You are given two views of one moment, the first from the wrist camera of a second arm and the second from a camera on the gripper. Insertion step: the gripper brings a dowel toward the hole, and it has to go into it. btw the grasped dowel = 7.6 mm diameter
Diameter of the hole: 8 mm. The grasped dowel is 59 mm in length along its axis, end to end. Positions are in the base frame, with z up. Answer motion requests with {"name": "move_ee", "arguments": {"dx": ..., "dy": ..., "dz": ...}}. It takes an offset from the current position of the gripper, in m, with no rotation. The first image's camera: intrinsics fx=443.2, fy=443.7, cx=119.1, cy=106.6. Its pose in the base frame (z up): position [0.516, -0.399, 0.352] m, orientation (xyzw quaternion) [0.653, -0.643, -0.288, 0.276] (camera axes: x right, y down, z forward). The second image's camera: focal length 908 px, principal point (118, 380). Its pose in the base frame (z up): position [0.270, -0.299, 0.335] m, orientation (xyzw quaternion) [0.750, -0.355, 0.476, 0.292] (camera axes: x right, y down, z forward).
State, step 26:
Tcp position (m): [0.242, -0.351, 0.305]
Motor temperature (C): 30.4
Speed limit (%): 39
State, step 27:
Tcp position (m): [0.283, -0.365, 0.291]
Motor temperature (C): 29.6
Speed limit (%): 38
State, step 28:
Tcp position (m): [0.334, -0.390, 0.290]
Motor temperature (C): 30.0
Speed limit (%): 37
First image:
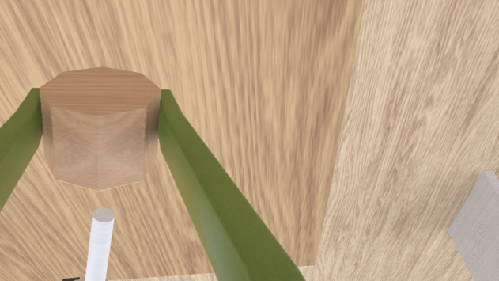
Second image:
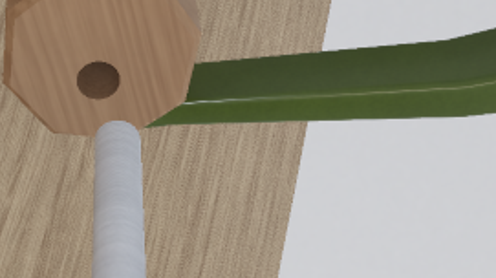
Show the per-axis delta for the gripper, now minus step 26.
[0.092, -0.039, -0.015]
